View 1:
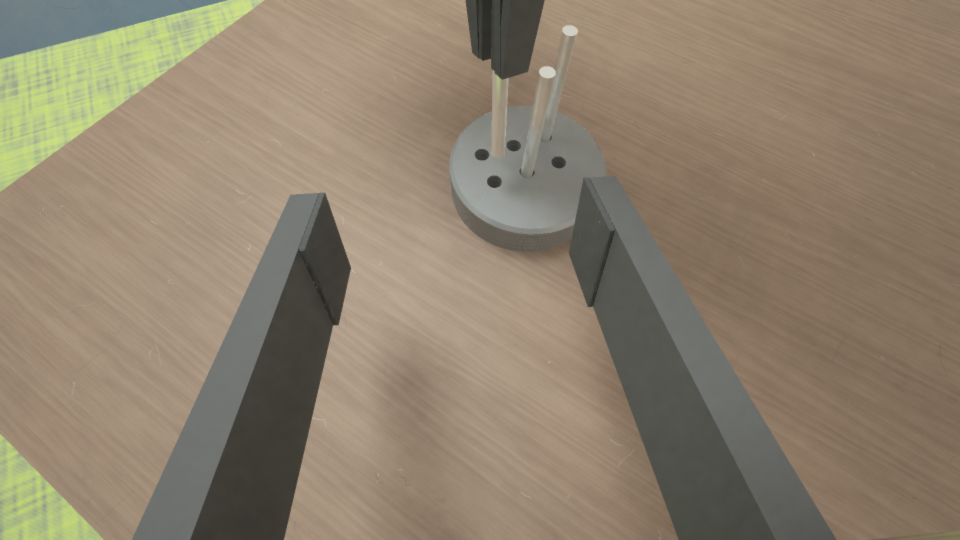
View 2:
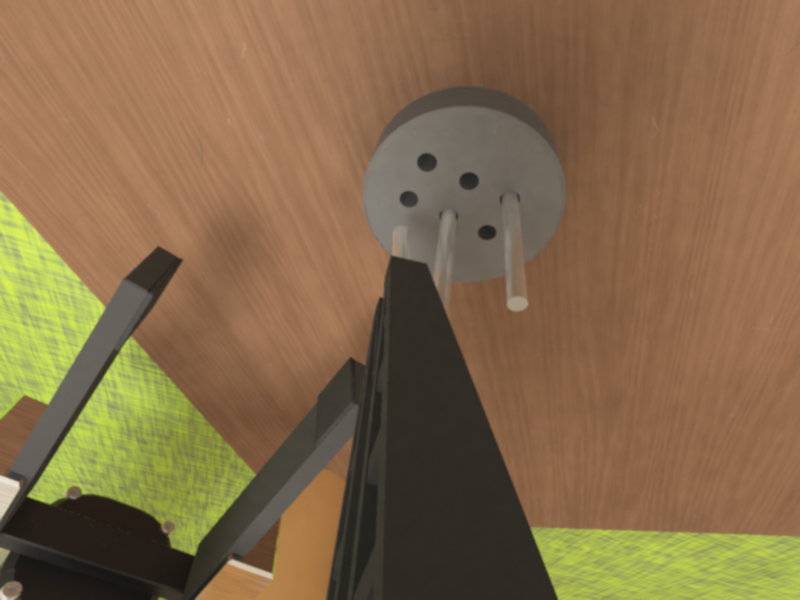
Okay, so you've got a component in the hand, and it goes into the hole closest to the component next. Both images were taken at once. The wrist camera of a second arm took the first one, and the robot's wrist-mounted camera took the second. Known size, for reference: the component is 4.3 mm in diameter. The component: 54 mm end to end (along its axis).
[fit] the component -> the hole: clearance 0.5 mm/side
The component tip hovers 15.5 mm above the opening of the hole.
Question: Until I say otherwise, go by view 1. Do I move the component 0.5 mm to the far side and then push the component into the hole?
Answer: Not yet. Tilt the component's tail end 3° right and 13° to the near side, pivoting on its tip. Then make that move, and push it straight in.
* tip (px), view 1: (498, 153)
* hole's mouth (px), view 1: (494, 181)
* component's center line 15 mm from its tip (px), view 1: (499, 109)
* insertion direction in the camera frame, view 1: [-0.02, 0.39, 0.92]
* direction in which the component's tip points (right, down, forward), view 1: [0.01, 0.58, 0.81]
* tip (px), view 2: (401, 233)
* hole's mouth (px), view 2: (408, 199)
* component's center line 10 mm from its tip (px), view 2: (401, 251)
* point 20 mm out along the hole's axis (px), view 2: (399, 241)
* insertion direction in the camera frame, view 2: [0.13, -0.68, 0.72]
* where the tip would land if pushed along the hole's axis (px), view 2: (408, 201)
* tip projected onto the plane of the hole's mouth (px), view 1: (495, 182)
